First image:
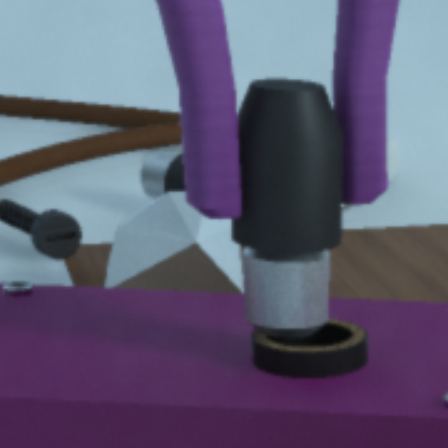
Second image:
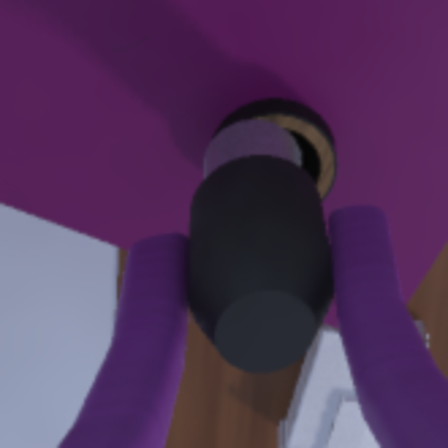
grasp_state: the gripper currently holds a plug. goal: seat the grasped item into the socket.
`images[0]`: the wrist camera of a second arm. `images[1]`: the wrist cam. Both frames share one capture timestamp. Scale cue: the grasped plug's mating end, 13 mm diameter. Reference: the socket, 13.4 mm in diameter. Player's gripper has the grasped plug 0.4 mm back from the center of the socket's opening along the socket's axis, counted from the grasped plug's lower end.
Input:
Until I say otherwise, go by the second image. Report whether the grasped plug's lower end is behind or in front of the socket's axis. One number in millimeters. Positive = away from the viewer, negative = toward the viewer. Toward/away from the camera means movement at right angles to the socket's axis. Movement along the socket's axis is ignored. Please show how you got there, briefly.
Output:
The second image: tip at [251, 154], socket at [273, 169]
The first image: tip at [286, 329], socket at [309, 334]
Let g be the gap along the axis, d the offset away from the second image's camera, and s the offset to the right in the second image
s ≈ -2.9 mm
In the second image it looks -2.1 mm out along the axis: 0.52 g + 0.85 d + 0.02 s = -2.1
In the first image it looks 0.9 mm out along the axis: 0.95 g - 0.29 d + 0.09 s = 0.9
Solving: g = 0.4 mm, d = -2.7 mm
Final answer: -2.7
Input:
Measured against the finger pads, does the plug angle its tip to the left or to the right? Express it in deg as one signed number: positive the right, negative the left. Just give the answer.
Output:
-3
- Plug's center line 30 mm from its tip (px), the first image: [287, 131]
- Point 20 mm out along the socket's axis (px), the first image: [305, 205]
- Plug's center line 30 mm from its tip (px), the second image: [262, 292]
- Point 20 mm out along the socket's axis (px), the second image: [275, 256]
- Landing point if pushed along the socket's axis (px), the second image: [251, 153]
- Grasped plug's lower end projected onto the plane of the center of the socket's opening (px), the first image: [286, 331]
